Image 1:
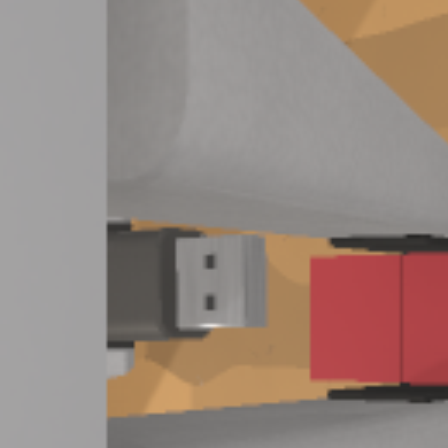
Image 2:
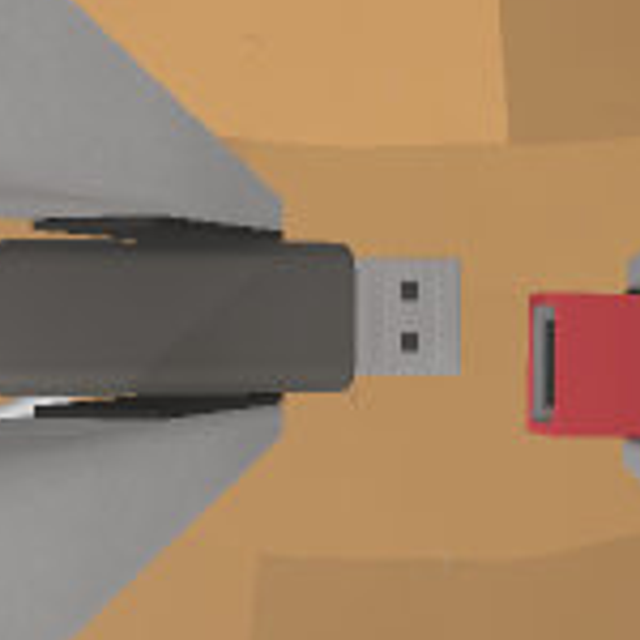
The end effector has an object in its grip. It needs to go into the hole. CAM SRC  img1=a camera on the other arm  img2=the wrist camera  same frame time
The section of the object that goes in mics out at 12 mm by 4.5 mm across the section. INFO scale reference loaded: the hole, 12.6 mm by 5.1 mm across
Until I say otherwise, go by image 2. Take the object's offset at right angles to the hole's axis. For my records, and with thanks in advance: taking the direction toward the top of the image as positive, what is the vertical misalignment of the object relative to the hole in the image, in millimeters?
+4.8 mm
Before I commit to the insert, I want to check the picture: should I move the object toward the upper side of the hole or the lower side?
Move it toward the lower side in the picture.
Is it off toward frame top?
Yes
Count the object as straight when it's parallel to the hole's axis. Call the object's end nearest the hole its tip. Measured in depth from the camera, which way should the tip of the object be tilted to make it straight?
Away from the camera
